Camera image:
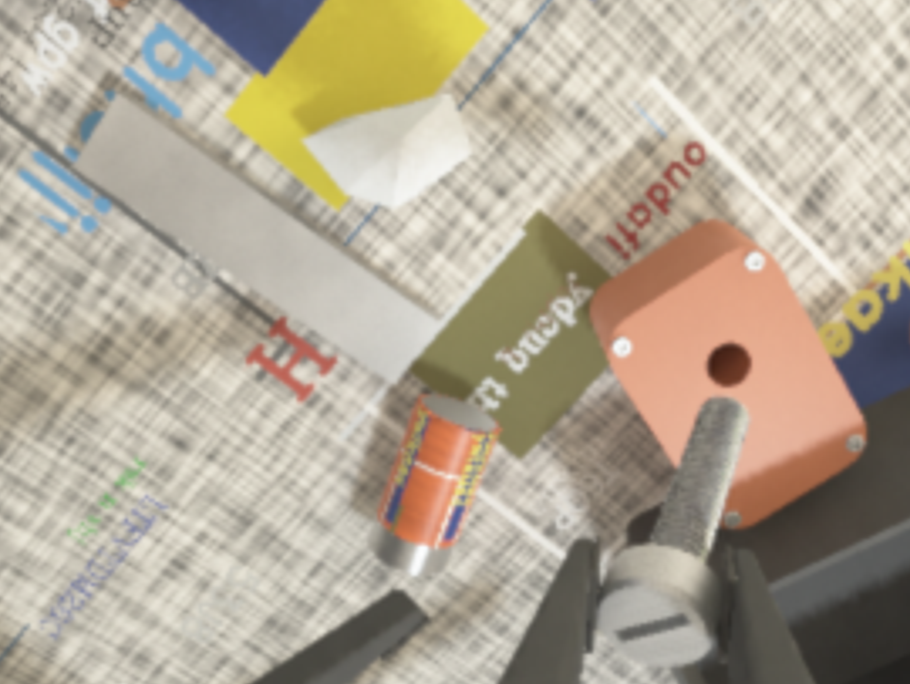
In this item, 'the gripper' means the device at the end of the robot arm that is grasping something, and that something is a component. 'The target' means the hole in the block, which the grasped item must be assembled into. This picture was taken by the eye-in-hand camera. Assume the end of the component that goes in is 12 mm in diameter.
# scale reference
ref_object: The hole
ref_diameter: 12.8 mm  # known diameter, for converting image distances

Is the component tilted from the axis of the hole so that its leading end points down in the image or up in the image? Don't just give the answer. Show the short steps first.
Leading end at x=724, y=415
50 mm back along its center line: x=673, y=564
If it were straight, that would be at x=783, y=503
The difference has a component of 67.8 px down in the image
At about 4.8 px/mm, that's 67.8 / 4.8 = 14.1 mm
Its back end leans asin(14.1 / 50) = 16° that way, so its leading end points up in the image
So: Up

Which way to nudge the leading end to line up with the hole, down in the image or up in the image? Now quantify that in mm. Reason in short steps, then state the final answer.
Leading end at x=724, y=415, hole at x=728, y=365
Gap along the axis ≈ 56.0 mm
Pushed straight in, it lands at x=679, y=349
Its miss has a component of 18.1 px up in the image
Scale that way ≈ 3.57 px/mm
Offset = 18.1 / 3.57 = 5.1 mm
So: 5.1 mm down

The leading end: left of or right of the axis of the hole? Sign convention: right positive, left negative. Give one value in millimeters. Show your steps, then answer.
Leading end at x=724, y=415, hole at x=728, y=365
Gap along the axis ≈ 56.0 mm
Pushed straight in, it lands at x=679, y=349
Its miss has a component of 50.1 px left
Scale that way ≈ 3.59 px/mm
Offset = 50.1 / 3.59 = 14.0 mm
So: -14.0

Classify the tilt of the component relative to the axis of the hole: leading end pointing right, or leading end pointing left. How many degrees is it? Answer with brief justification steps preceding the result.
Leading end at x=724, y=415
50 mm back along its center line: x=673, y=564
If it were straight, that would be at x=783, y=503
The difference has a component of 101.1 px left
At about 5.2 px/mm, that's 101.1 / 5.2 = 19.4 mm
Its back end leans asin(19.4 / 50) = 23° that way, so its leading end points right
So: 23° right

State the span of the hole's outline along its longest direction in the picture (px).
47

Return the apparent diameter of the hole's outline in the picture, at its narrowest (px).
43

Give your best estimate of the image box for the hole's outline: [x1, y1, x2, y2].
[706, 342, 751, 387]

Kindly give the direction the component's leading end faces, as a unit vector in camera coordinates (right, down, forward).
[0.24, -0.65, 0.72]

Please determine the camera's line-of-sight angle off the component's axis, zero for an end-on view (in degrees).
37

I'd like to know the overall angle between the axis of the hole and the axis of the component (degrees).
29
